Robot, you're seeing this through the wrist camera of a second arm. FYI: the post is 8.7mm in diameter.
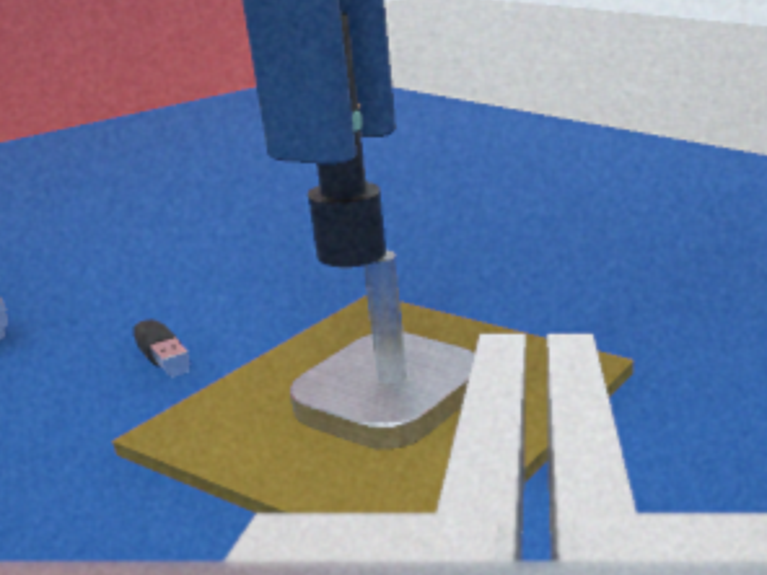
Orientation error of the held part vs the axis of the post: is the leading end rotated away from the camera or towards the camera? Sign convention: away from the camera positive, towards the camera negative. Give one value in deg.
0
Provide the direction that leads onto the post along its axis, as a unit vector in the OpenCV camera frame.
[0.02, 0.85, 0.53]
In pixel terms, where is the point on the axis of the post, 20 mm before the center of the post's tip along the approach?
(369, 182)
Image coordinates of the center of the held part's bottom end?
(351, 254)
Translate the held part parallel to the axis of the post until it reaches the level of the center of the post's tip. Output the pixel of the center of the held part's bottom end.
(352, 257)
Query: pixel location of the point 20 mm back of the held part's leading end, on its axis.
(342, 180)
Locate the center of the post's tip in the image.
(378, 256)
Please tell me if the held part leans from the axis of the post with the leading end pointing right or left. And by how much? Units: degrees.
0 deg
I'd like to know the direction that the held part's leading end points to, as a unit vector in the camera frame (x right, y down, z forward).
[0.01, 0.85, 0.53]
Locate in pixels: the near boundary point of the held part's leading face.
(353, 267)
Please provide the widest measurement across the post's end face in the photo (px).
33 px
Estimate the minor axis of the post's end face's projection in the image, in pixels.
12 px
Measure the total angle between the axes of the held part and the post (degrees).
0 deg
